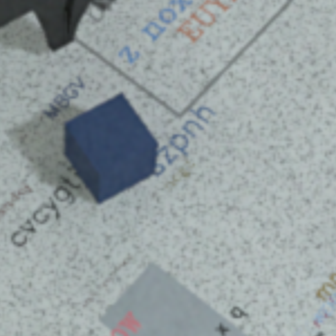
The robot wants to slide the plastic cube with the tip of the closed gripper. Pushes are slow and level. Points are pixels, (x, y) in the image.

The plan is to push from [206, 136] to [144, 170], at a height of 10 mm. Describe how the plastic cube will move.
It slides, and turns clockwise by about 30° (seen from above).
